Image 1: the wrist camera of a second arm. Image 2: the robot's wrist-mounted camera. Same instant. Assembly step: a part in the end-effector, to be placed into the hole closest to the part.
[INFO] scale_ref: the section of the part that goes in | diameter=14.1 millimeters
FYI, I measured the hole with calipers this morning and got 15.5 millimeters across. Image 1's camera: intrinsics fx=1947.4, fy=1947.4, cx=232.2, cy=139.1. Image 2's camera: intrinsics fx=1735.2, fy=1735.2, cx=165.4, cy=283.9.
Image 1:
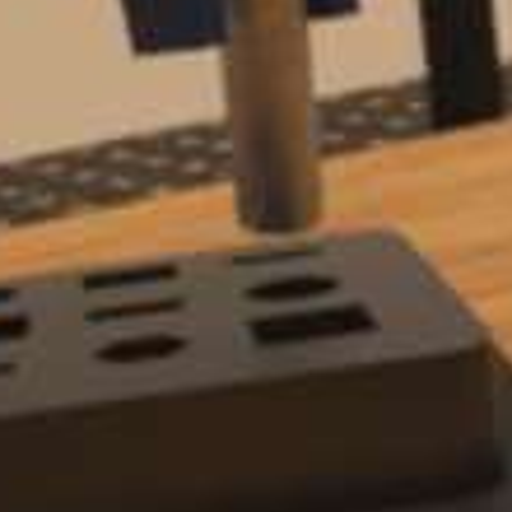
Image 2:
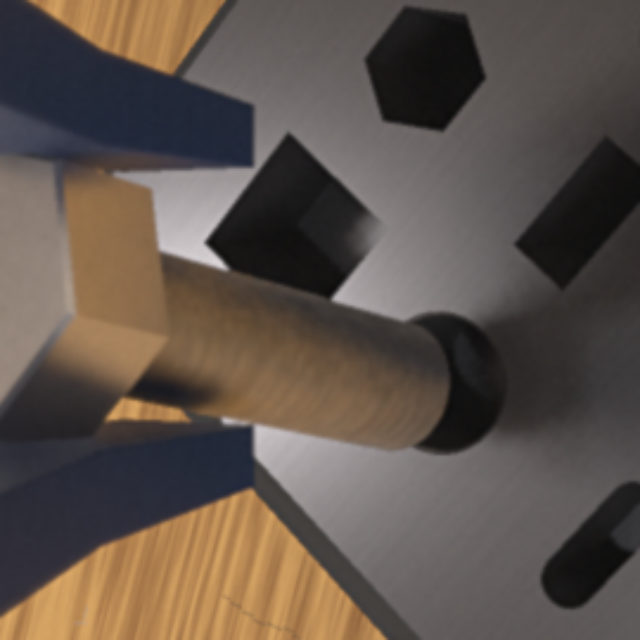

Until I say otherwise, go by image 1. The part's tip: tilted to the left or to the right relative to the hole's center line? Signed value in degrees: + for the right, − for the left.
-1
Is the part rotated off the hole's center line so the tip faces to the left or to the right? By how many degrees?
Left, 1 deg
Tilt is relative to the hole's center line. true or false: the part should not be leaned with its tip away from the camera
true
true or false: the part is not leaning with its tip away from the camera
false
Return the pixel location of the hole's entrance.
(291, 288)
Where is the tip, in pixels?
(280, 215)
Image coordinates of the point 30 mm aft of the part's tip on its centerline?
(264, 42)
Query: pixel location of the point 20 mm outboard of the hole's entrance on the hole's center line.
(277, 166)
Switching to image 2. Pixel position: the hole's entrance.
(439, 383)
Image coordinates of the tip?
(395, 386)
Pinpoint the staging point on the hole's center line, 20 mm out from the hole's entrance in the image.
(360, 392)
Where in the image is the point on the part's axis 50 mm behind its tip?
(53, 302)
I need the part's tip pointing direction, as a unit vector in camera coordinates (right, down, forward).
[0.69, 0.19, 0.70]
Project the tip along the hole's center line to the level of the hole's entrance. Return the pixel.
(441, 381)
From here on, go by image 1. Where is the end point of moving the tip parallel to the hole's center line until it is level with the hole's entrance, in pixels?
(289, 288)
